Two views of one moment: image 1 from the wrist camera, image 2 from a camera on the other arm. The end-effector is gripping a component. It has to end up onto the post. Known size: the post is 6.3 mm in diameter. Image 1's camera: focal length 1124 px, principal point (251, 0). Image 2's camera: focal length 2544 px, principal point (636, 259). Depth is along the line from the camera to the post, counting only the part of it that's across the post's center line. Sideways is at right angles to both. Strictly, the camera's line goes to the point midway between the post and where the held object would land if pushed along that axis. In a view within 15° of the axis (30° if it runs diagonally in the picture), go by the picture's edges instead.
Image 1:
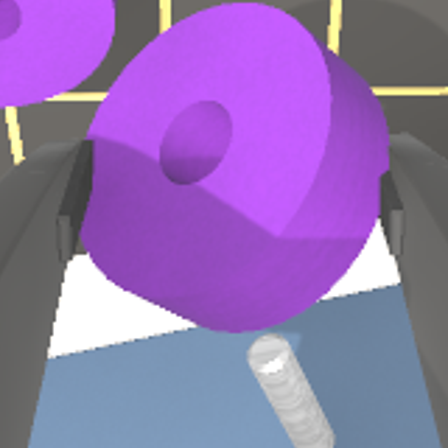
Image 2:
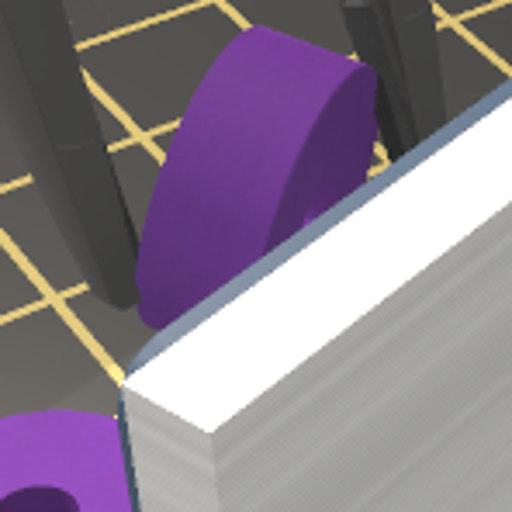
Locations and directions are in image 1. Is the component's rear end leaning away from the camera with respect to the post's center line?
No
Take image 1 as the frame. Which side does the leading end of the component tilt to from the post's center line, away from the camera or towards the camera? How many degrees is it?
Away, 5°
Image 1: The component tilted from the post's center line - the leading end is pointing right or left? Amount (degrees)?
Right, 21°
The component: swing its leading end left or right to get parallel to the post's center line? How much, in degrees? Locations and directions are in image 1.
Left, 21°
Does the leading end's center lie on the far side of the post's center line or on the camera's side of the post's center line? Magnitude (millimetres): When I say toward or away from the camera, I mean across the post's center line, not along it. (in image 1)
Far side, 4.0 mm
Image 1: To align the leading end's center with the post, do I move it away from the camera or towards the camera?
Towards
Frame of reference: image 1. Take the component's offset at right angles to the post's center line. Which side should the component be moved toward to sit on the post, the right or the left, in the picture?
left
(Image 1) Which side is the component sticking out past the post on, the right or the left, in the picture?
right
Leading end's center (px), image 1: (260, 184)
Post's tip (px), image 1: (266, 349)
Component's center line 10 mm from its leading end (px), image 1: (215, 155)
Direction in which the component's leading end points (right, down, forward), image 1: [0.57, 0.48, 0.67]
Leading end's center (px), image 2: (317, 217)
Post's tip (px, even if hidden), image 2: (444, 289)
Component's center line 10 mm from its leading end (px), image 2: (240, 189)
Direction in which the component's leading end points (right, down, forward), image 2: [0.93, 0.34, -0.11]
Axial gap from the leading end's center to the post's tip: 26.4 mm
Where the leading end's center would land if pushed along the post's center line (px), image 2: (487, 302)
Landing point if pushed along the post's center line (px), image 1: (312, 299)
